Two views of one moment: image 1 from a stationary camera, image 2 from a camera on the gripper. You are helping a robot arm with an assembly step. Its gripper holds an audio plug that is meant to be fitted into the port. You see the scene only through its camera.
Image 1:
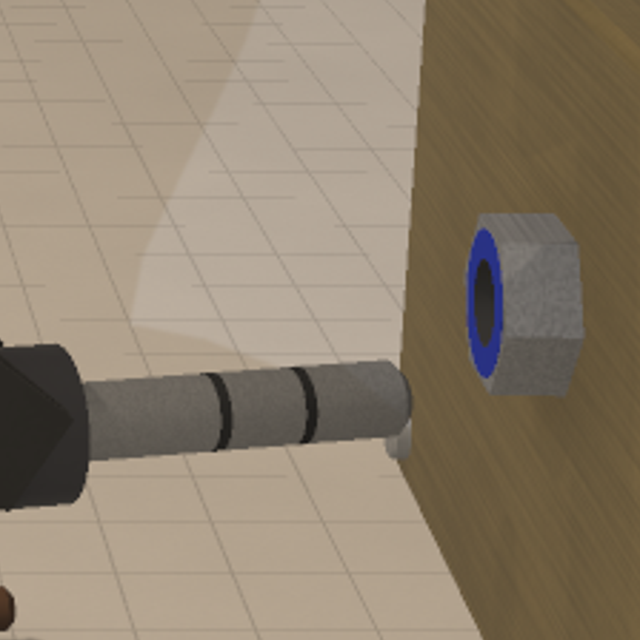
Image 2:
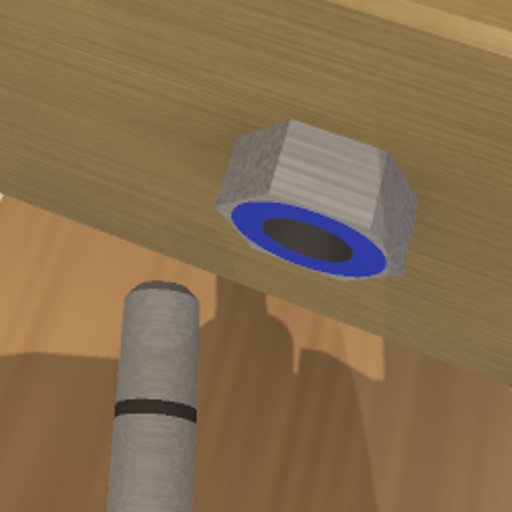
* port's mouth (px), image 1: (484, 302)
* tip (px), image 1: (399, 397)
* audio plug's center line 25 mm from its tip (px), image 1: (118, 419)
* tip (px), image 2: (162, 289)
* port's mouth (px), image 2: (307, 240)
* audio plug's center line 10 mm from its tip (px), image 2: (154, 422)
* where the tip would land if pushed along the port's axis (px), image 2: (178, 245)
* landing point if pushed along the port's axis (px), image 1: (446, 398)
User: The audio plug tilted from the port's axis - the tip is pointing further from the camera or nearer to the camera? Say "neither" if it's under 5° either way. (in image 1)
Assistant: further
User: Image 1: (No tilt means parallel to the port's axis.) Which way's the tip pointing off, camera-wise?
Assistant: Away from the camera.
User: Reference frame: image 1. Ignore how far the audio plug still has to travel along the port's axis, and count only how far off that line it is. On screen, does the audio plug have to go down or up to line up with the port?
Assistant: Up
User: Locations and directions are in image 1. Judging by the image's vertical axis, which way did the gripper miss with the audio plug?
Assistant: Down
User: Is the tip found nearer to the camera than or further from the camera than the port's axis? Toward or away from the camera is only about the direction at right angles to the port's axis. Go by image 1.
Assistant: further
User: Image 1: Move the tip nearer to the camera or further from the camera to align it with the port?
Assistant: nearer
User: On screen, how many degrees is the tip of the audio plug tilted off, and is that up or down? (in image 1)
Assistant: 4.7°, up
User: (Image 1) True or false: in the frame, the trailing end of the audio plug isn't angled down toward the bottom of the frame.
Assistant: False
